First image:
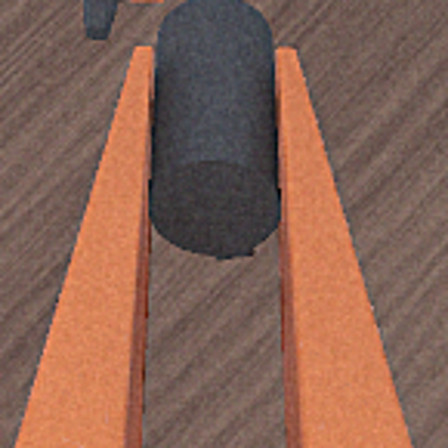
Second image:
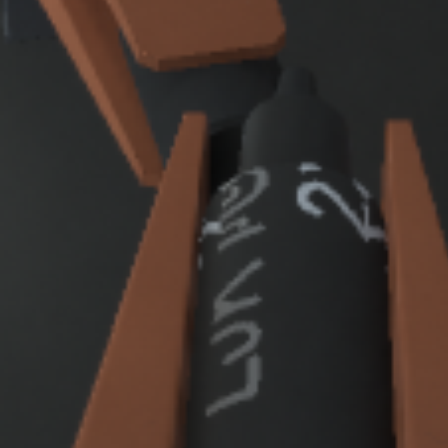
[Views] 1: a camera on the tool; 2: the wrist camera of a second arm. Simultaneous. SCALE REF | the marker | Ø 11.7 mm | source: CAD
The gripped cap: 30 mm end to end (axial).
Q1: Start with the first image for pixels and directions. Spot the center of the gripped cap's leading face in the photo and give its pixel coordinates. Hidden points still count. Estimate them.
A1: (214, 39)
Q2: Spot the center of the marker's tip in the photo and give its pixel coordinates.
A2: (96, 33)
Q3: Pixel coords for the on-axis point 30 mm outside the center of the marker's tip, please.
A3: (71, 233)
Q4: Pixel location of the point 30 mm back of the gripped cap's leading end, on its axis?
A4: (214, 207)
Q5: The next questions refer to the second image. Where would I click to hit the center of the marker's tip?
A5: (297, 79)
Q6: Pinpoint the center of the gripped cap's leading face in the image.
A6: (238, 172)
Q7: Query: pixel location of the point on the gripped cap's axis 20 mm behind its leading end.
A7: (196, 69)
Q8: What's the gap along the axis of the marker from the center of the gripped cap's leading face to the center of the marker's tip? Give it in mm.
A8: 4 mm
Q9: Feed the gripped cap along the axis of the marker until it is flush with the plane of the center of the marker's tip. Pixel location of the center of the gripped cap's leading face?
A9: (237, 197)
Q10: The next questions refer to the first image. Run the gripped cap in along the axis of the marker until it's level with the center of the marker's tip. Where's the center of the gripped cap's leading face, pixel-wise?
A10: (216, 14)
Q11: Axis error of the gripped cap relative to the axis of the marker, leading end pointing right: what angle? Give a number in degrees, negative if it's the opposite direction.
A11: -1.2
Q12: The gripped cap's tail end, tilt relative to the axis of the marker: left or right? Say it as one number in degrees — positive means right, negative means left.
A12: 1.2
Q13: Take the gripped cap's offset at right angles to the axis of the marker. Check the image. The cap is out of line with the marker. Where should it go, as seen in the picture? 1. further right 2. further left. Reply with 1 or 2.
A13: 2
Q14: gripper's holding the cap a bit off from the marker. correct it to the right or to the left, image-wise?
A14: to the left
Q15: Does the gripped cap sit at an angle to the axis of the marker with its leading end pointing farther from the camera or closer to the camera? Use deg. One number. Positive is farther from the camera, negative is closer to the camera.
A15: 17.1
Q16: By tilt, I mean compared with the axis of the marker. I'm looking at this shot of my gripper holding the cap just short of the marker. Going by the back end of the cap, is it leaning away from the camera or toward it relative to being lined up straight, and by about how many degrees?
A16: Toward the camera, 17.1°
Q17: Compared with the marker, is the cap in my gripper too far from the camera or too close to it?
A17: It's too close to the camera.
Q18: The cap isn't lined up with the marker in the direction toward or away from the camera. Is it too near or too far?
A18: Too near
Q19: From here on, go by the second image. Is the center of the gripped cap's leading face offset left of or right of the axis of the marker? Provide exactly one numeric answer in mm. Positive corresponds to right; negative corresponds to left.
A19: -6
